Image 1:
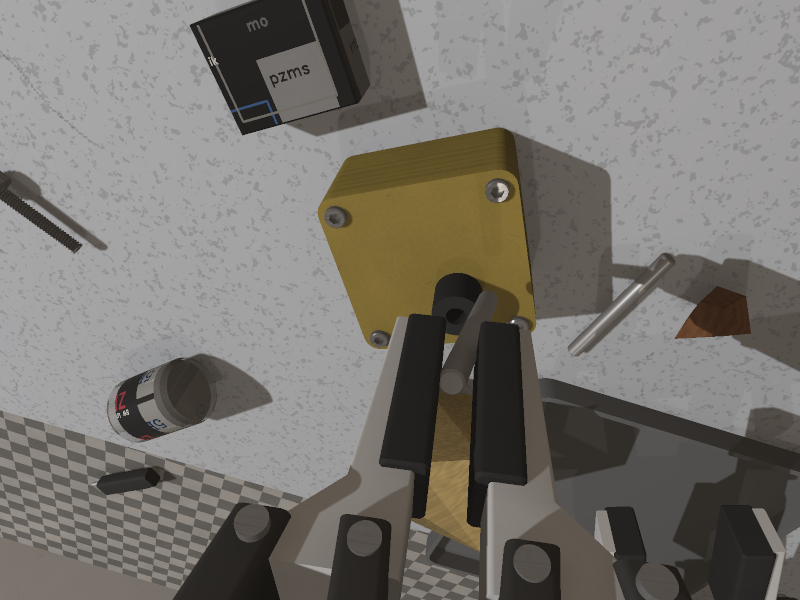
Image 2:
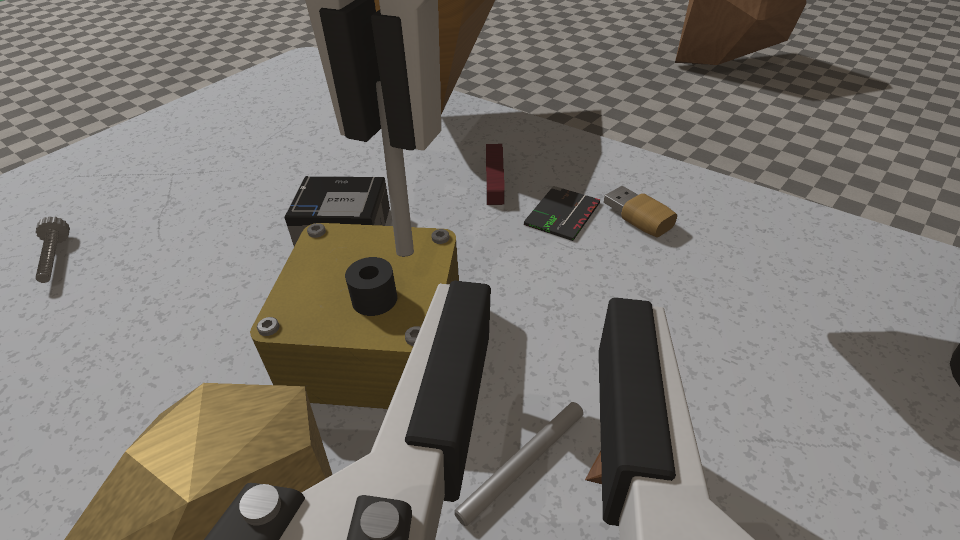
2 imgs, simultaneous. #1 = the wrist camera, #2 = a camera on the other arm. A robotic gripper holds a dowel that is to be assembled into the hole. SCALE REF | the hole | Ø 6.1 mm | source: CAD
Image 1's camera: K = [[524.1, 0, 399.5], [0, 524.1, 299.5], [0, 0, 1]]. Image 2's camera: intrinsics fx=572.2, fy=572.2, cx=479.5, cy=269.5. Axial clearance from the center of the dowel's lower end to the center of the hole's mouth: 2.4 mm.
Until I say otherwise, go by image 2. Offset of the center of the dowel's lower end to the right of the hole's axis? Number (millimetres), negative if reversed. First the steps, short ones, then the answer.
Tip at (405, 254), hole at (368, 272)
Gap along the axis ≈ 2.4 mm
Pushed straight in, it lands at (406, 259)
Its miss has a component of 39.1 px to the right
Scale that way ≈ 3.27 px/mm
Offset = 39.1 / 3.27 = 12.0 mm
Final answer: 12.0
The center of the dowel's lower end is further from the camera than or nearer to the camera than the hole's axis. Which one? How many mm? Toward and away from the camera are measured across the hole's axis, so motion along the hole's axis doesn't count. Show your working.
Image 2: tip at (405, 254), hole at (368, 272)
Image 1: tip at (488, 299), hole at (456, 316)
Let g be the gap along the axis, d the offset away from image 2's camera, and s the offset to the right in image 2
s ≈ 11.9 mm
In image 2 it looks 3.2 mm out along the axis: 0.75 g + 0.66 d - 0.03 s = 3.2
In image 1 it looks -5.5 mm out along the axis: 0.64 g - 0.64 d - 0.44 s = -5.5
Solving: g = 2.3 mm, d = 2.7 mm
Final answer: further, 2.7 mm
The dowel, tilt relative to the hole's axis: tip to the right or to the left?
left
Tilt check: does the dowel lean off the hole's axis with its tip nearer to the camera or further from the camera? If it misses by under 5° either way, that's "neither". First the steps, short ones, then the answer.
If it were straight, the dowel would be seen about 49° from end-on
It's seen about 70° from end-on
Its tail end leans 70 - 49 = 21° further from the camera, so its tip points nearer to the camera
Final answer: nearer
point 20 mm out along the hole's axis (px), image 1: (451, 365)
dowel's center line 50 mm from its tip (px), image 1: (452, 380)
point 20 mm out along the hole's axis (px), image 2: (357, 220)
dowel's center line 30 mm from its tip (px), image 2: (394, 157)
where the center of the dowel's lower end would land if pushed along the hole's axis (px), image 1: (488, 294)
